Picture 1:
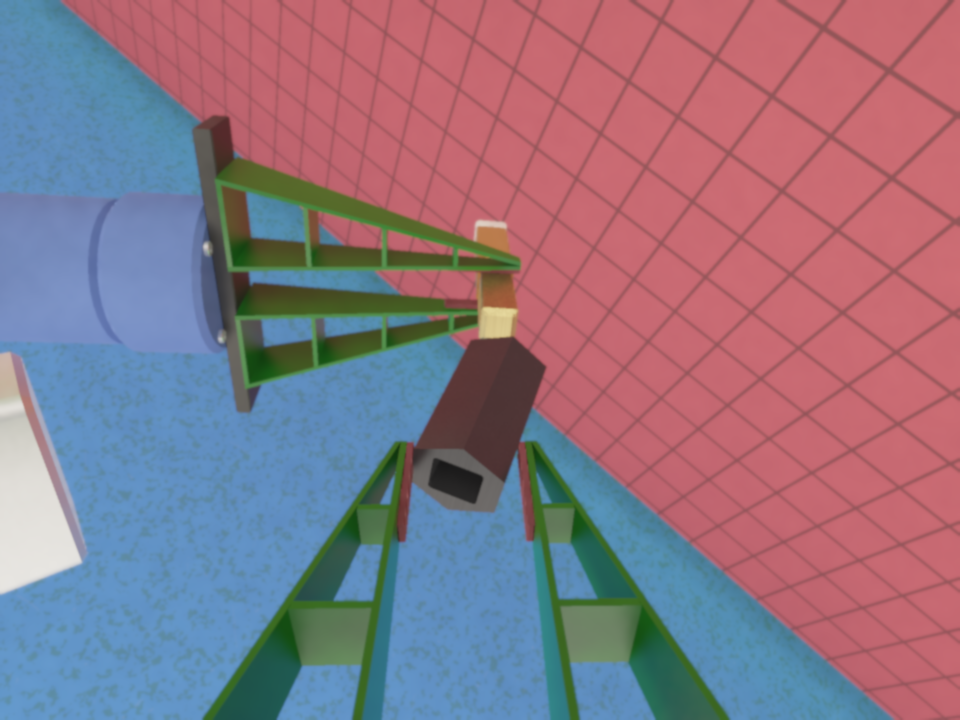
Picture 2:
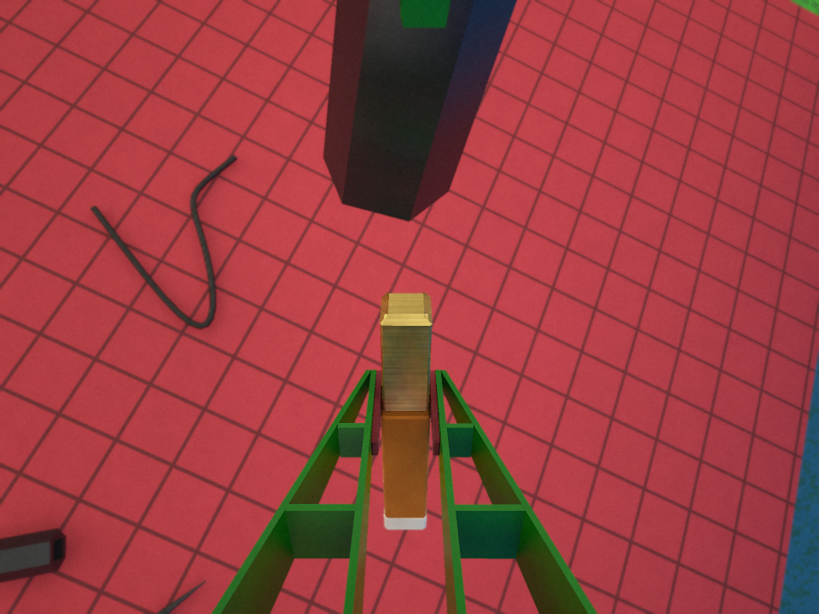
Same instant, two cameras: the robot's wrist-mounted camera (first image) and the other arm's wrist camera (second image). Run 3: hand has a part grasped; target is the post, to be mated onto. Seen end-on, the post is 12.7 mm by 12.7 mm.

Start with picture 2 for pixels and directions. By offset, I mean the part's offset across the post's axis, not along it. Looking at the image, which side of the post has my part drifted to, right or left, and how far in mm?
Left, 4 mm
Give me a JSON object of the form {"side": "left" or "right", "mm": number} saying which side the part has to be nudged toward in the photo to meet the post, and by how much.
{"side": "right", "mm": 4}
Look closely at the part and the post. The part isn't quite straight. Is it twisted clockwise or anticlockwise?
clockwise
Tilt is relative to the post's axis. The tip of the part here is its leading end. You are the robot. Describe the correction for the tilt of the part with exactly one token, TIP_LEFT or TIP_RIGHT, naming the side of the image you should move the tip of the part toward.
TIP_RIGHT
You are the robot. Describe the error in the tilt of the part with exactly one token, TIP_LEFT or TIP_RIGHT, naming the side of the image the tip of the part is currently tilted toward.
TIP_LEFT
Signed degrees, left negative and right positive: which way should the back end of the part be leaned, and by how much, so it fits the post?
-11°
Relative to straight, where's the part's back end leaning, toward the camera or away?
It's leaning toward the camera.
